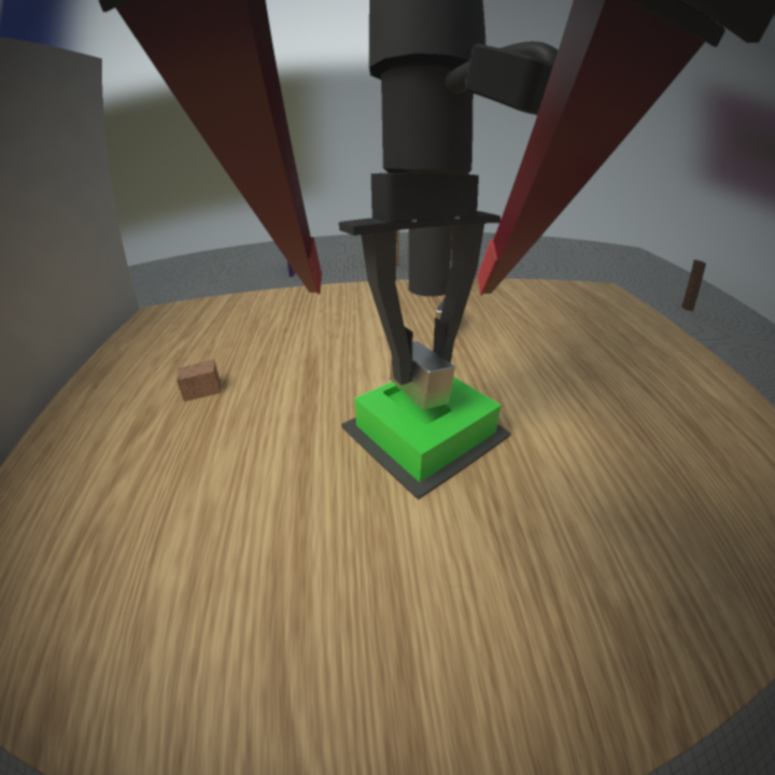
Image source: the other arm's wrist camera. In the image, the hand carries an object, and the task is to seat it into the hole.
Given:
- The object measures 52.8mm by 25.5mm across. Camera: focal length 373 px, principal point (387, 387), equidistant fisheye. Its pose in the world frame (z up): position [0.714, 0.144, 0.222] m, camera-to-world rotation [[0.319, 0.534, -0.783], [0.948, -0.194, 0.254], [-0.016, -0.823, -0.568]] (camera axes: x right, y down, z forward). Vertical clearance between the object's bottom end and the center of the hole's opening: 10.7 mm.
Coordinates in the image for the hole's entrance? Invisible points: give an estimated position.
(416, 400)

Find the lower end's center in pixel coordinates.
(417, 391)

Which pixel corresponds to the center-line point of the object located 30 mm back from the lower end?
(422, 358)

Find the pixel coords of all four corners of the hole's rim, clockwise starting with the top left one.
(381, 391), (408, 379), (453, 410), (426, 425)

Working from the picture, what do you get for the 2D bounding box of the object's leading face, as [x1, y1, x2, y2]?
[389, 375, 448, 410]

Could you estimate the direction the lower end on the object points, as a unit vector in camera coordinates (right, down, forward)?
[-0.08, 0.87, 0.49]

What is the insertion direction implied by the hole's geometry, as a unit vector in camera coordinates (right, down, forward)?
[0.02, 0.82, 0.57]

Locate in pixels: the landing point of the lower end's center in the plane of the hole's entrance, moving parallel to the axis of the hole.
(417, 401)

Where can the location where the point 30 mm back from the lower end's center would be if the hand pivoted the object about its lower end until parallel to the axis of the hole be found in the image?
(418, 359)

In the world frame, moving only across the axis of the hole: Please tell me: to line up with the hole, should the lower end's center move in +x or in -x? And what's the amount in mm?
-x, 1 mm

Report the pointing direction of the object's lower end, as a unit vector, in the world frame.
[0.06, -0.12, -0.99]

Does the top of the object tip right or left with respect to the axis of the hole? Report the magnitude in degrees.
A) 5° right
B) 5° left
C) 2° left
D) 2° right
A

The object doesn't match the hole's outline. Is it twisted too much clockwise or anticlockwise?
clockwise

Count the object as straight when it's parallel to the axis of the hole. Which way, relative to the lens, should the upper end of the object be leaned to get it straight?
Toward the lens

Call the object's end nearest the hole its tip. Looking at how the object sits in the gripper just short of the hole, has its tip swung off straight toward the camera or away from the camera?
Its tip has swung 6° toward the camera.

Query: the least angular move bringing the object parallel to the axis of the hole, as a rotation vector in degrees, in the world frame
[7, 3, 0]
